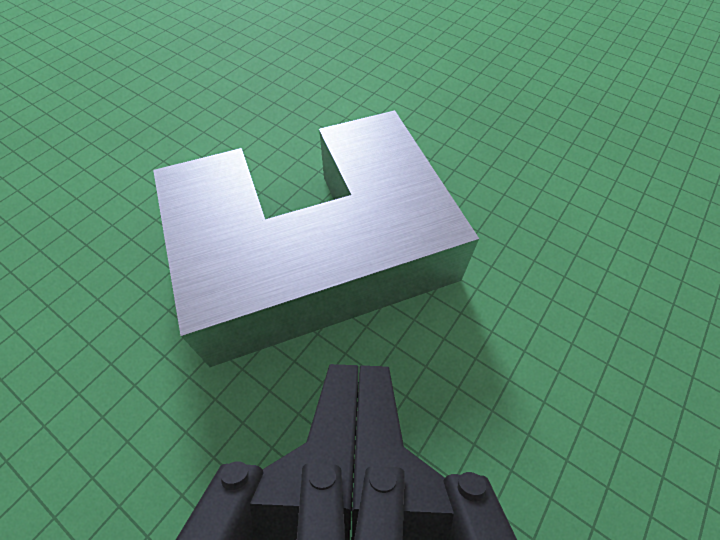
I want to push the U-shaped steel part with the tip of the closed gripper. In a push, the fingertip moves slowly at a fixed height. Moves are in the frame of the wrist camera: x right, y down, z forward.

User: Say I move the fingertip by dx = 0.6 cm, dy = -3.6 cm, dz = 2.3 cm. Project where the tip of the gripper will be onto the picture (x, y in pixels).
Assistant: (377, 247)

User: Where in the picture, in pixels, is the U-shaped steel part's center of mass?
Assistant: (313, 233)

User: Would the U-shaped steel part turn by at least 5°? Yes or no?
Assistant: Yes
